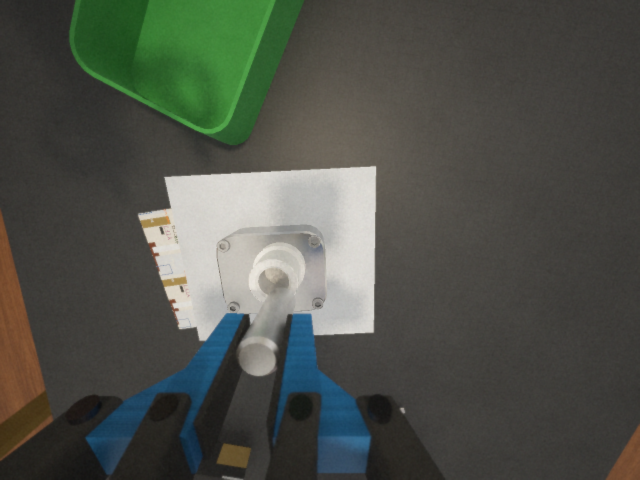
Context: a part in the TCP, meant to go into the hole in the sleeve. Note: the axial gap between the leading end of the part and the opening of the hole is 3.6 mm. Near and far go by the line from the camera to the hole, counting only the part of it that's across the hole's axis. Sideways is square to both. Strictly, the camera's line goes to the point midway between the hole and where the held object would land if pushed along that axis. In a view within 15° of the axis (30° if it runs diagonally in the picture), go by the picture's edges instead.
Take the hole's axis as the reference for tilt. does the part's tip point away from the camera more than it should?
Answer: yes
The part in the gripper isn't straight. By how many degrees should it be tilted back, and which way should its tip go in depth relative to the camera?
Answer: 2.9°, tip toward the camera
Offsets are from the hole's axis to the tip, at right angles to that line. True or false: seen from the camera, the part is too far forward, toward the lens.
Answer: False
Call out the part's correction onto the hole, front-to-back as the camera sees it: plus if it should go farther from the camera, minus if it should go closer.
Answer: -4.1 mm
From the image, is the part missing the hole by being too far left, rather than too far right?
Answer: No
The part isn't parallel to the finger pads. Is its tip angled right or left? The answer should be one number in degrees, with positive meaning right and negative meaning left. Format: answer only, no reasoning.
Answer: 1.6
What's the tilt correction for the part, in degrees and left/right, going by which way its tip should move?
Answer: 2.8° left
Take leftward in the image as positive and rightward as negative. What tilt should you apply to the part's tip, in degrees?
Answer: 2.8°
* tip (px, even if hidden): [281, 299]
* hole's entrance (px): [273, 283]
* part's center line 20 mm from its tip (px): [270, 326]
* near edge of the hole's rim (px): [278, 269]
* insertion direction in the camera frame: [-0.01, -0.25, 0.97]
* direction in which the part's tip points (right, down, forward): [0.02, -0.18, 0.98]
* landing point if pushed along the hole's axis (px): [283, 295]
